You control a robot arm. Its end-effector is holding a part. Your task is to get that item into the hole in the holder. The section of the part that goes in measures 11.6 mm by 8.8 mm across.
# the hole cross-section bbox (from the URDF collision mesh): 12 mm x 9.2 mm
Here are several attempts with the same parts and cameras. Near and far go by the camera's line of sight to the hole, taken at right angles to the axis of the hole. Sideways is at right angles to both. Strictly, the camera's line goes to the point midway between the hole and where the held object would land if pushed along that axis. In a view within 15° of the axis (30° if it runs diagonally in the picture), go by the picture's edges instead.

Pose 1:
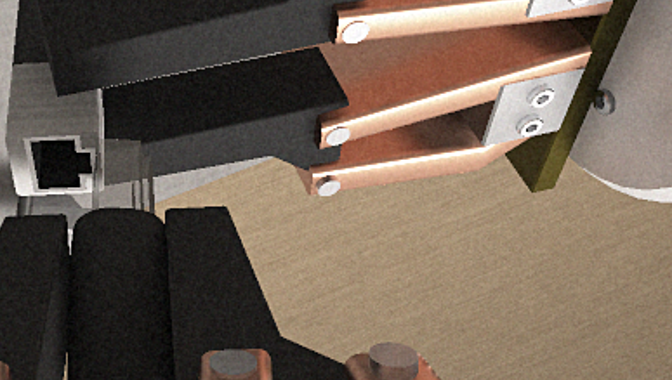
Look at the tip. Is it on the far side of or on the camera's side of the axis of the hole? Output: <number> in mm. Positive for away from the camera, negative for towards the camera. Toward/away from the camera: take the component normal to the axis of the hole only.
-1.3
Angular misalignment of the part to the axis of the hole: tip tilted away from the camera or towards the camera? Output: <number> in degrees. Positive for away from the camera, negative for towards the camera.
0.0

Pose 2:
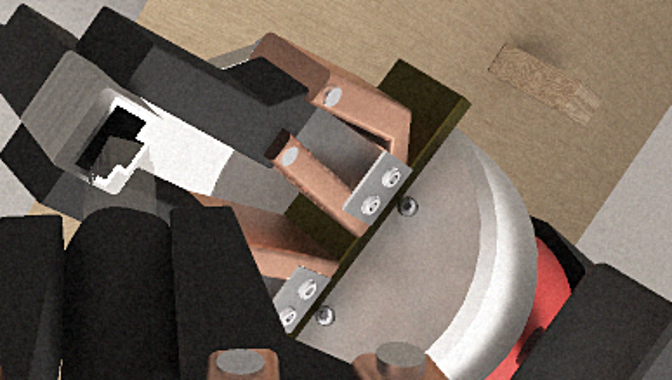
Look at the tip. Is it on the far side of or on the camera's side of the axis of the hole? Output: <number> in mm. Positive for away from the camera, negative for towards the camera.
1.0
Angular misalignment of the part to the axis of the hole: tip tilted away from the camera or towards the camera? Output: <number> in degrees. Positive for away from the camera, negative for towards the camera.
-3.3

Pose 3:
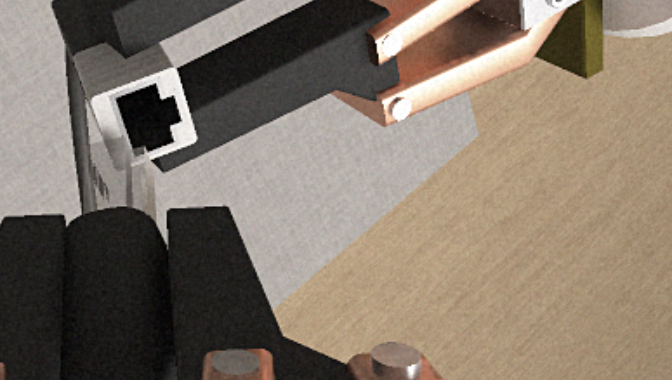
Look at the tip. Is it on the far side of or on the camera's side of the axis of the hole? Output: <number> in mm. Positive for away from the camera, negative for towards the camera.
2.7
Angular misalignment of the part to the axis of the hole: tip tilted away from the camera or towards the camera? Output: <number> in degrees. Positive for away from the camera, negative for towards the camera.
-12.4
